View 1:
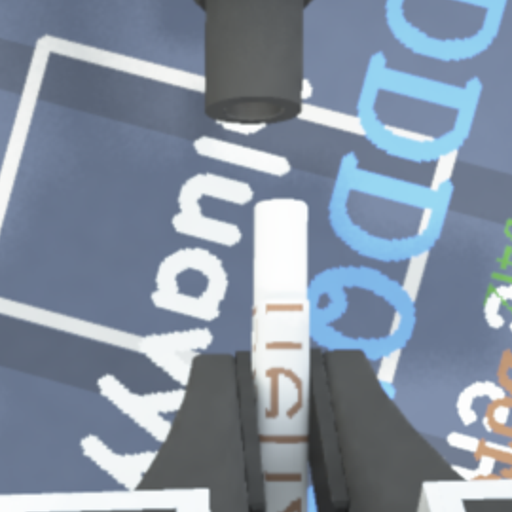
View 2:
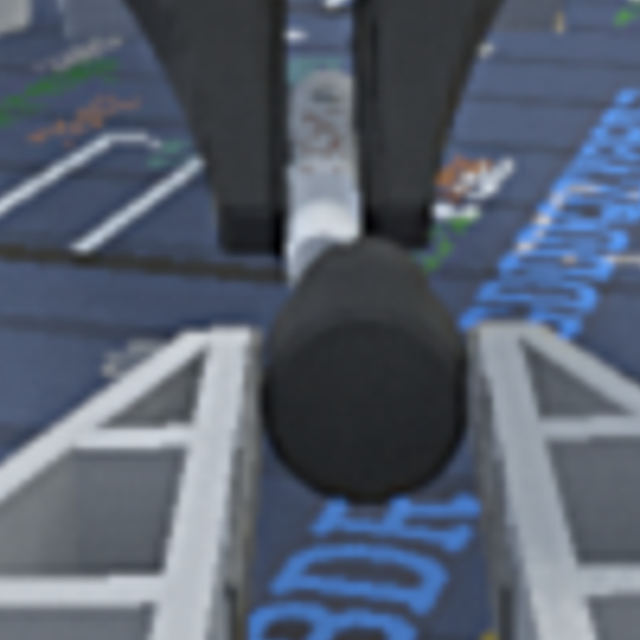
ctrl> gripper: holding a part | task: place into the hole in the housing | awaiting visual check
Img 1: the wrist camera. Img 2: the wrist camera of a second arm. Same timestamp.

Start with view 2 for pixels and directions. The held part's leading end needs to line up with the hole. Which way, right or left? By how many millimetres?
right, 3.1 mm
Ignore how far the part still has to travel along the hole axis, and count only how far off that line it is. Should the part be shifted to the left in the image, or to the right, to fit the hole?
It should be shifted to the right.
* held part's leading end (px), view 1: (280, 204)
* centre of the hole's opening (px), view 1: (253, 111)
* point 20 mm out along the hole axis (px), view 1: (251, 290)
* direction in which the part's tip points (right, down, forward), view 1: [0.00, -1.00, -0.03]
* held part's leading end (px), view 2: (323, 267)
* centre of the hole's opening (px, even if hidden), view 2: (362, 306)
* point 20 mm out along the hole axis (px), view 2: (361, 239)
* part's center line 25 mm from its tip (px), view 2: (325, 194)
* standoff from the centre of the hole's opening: 10.5 mm
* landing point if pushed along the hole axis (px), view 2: (321, 303)
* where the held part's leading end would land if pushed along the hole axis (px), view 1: (281, 110)
